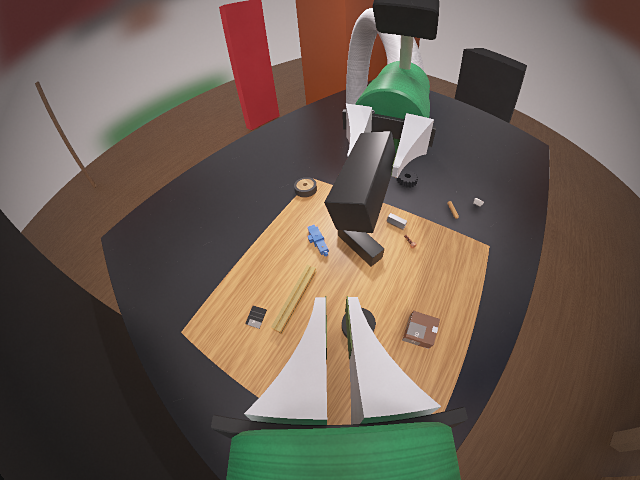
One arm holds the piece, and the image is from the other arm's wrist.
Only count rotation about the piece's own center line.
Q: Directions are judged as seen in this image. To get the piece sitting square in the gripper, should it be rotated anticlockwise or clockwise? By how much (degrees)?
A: Clockwise, 15.4°
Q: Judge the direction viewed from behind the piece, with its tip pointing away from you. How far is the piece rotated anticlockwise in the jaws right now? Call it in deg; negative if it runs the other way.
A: -15.4
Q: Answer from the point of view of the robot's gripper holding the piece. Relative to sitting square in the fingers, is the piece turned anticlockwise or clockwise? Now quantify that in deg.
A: Clockwise, 15.4°
